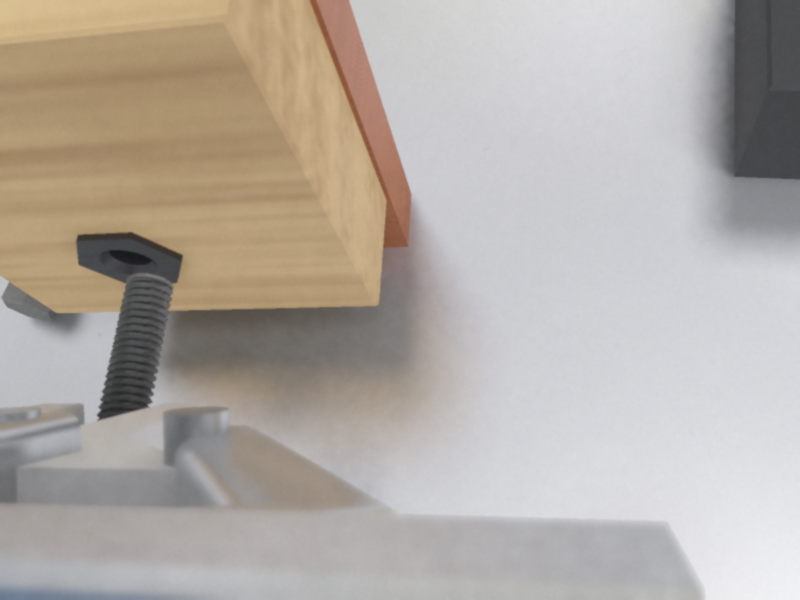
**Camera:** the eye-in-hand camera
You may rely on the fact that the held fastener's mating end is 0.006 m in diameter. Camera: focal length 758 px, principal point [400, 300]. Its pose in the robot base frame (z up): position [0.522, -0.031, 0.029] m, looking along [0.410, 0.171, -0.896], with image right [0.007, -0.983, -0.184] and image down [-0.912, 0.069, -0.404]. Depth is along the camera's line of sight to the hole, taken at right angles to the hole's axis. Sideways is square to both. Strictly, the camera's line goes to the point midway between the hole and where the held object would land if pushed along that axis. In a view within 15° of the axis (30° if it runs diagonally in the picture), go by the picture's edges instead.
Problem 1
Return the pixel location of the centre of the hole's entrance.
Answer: [129, 263]

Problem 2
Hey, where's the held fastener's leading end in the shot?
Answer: [150, 282]

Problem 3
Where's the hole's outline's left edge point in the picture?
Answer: [107, 258]

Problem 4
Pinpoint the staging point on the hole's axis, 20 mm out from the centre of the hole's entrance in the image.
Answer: [100, 391]

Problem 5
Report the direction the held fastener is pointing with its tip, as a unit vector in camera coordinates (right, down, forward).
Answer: [0.05, -0.91, 0.40]

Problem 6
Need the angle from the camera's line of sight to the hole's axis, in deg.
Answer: 66

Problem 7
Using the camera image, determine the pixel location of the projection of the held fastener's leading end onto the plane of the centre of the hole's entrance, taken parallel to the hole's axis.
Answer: [164, 217]

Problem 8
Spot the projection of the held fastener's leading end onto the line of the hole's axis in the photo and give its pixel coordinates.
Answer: [116, 321]

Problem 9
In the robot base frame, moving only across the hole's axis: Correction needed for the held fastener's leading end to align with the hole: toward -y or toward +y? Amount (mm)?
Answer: 12.1 mm +y

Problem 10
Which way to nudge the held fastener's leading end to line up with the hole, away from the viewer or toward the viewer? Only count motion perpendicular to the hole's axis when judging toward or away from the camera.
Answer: away

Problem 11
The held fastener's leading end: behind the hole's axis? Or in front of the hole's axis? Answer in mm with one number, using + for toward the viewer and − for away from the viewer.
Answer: 17.2

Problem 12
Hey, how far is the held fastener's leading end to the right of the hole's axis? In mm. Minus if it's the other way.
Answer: 3.3

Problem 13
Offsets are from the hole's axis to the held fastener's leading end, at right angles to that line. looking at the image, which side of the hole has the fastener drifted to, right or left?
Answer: right

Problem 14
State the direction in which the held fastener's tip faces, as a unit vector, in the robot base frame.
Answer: [1.00, -0.05, 0.00]

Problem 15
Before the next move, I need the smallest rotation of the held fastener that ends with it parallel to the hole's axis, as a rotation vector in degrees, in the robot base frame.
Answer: [0, 0, 0]

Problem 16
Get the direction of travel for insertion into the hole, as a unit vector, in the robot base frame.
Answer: [1.00, -0.05, 0.00]

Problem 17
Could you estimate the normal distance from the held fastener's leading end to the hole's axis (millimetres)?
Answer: 17.5
